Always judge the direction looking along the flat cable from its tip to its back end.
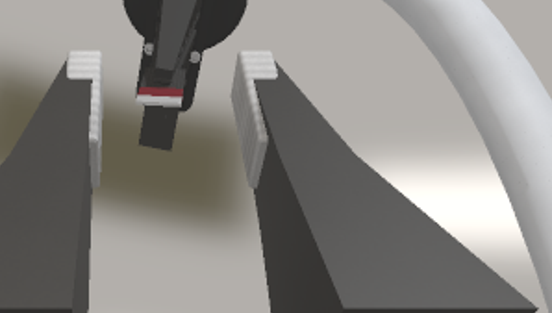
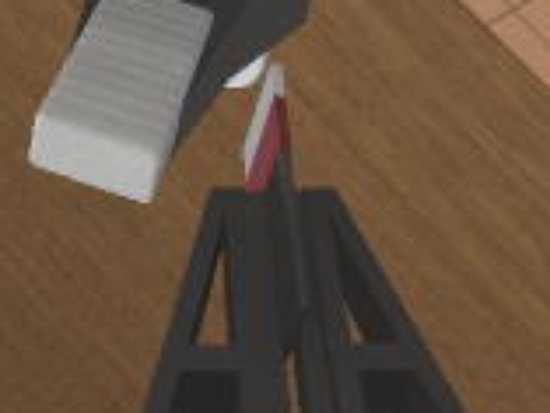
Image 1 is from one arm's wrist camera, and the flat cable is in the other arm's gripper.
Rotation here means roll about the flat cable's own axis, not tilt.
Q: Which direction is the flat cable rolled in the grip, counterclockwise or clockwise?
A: counterclockwise
